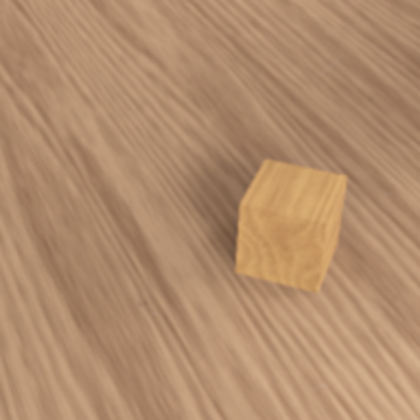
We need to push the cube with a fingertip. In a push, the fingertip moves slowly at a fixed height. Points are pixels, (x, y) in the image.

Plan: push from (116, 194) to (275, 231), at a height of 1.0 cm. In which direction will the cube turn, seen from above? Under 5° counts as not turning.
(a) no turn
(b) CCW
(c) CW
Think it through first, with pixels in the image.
In the image, it goes mostly right.
The center of mass is at (291, 224). Projected to the push's height, it's at (289, 235).
The push's line passes through the center of mass.
Pushing right, through the center of mass, slides it with almost no turn.
Answer: a
